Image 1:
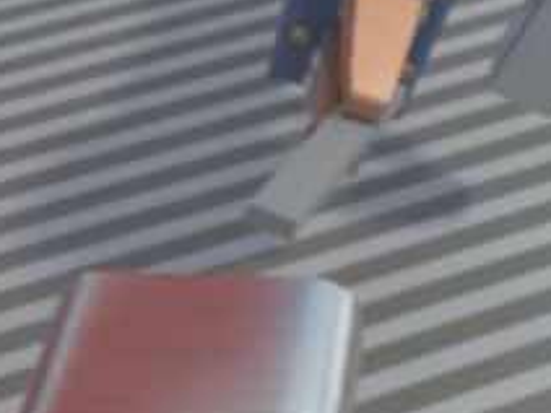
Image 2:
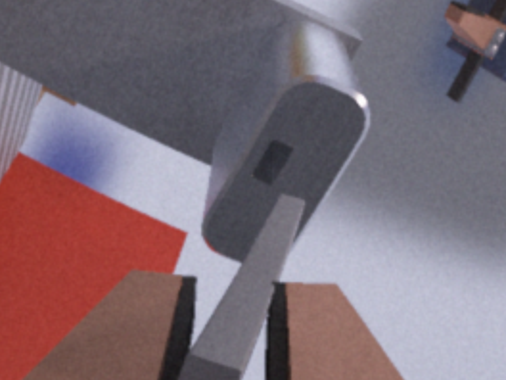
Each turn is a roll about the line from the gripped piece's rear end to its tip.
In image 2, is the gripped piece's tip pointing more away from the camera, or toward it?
away
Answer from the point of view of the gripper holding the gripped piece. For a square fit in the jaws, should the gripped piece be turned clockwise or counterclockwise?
counterclockwise
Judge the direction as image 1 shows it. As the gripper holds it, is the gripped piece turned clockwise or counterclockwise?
counterclockwise
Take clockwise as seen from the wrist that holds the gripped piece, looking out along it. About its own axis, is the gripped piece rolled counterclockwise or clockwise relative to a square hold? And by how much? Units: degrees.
clockwise, 11 deg
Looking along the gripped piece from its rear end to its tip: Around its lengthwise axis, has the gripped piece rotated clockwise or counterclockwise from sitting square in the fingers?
clockwise
